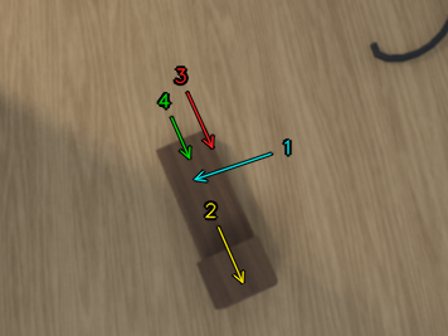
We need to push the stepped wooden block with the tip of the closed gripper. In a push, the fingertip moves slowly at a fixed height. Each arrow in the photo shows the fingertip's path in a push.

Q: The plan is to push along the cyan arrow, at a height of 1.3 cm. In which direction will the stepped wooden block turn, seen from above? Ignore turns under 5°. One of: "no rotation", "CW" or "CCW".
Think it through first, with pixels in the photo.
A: The push goes from (271, 153) to (195, 179).
In the photo, it goes mostly left.
The center of mass is at (223, 236).
The push's line passes above the center of mass.
Pushing left, above the center of mass, turns it counterclockwise.
Answer: CCW
